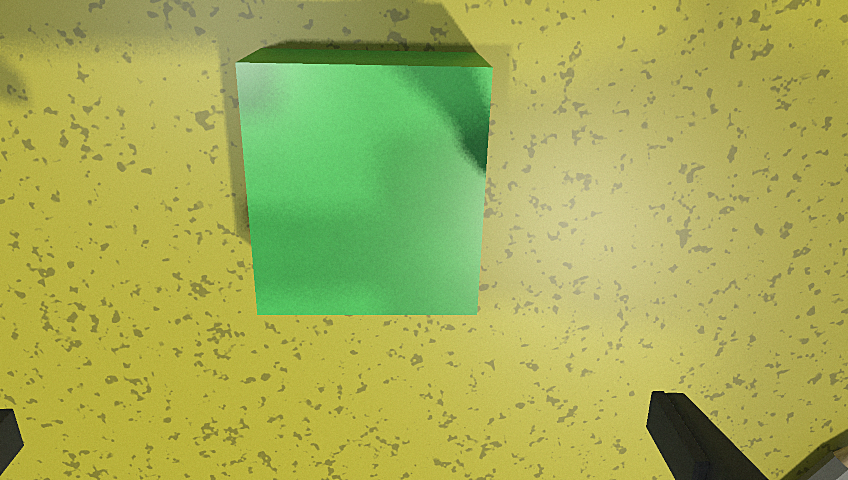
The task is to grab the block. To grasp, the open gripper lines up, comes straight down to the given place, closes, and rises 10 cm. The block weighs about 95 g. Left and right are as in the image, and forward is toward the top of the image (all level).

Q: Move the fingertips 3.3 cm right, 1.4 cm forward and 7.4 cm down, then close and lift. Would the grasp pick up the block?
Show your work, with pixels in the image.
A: Open fingertips: (292, 191) and (676, 186)
Their height above the table: 1.7 cm
Way in: a finger hits the block at (276, 194).
Answer: No
